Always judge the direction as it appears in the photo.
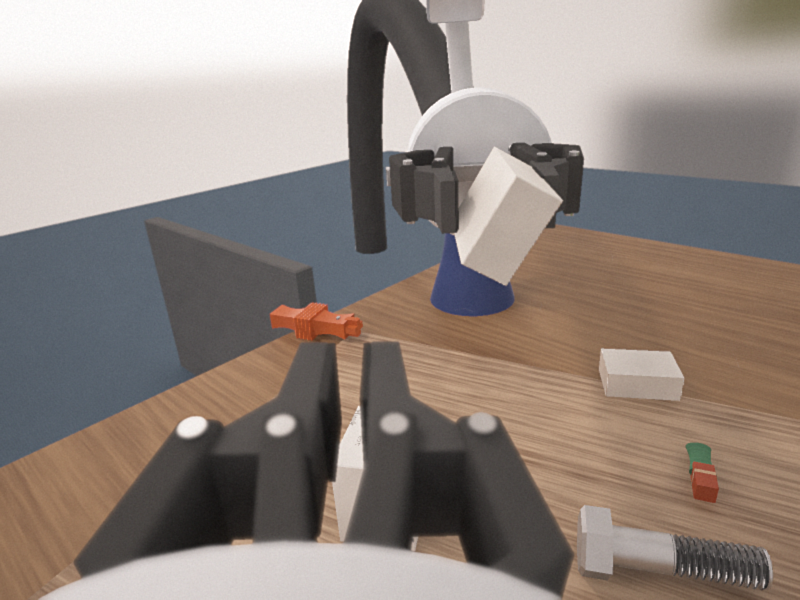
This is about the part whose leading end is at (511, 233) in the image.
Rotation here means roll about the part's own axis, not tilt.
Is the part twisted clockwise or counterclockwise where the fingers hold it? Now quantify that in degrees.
30° clockwise
